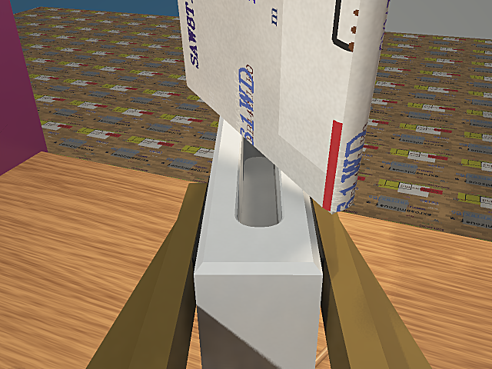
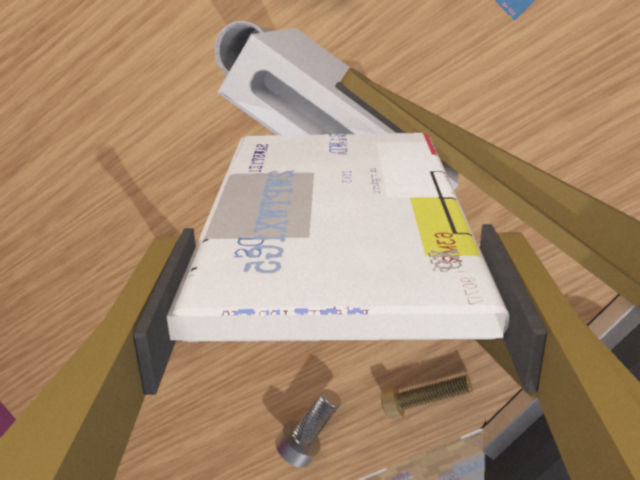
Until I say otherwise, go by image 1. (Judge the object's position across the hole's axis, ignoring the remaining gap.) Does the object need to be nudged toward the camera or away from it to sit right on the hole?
Away from it
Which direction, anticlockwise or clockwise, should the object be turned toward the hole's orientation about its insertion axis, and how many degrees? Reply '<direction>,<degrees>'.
clockwise,35
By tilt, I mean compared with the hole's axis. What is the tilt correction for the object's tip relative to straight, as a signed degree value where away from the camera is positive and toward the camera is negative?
-12°
